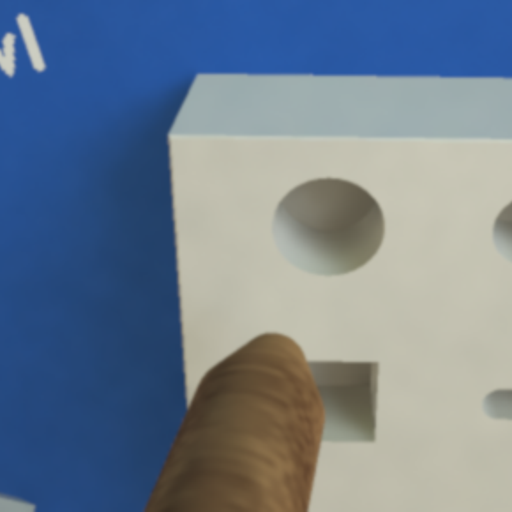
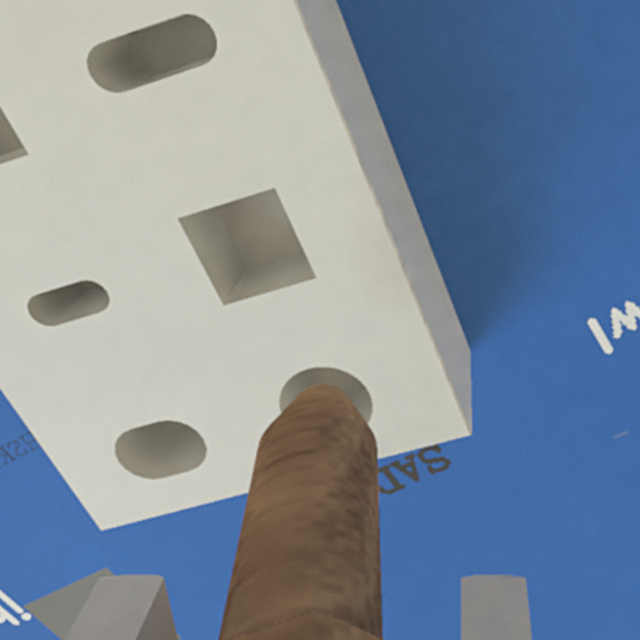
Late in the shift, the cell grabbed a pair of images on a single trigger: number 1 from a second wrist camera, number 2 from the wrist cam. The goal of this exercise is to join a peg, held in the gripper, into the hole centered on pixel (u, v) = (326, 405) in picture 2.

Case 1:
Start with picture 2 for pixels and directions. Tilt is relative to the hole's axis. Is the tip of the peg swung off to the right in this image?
No.

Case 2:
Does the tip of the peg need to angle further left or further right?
Further right

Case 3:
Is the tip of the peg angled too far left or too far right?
Too far left

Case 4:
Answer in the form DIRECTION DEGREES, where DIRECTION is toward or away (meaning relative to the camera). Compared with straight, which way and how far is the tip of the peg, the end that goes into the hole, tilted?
away 3

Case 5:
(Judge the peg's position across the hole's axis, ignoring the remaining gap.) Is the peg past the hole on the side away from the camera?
No

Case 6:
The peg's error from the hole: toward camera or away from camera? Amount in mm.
Toward camera, 13.8 mm.
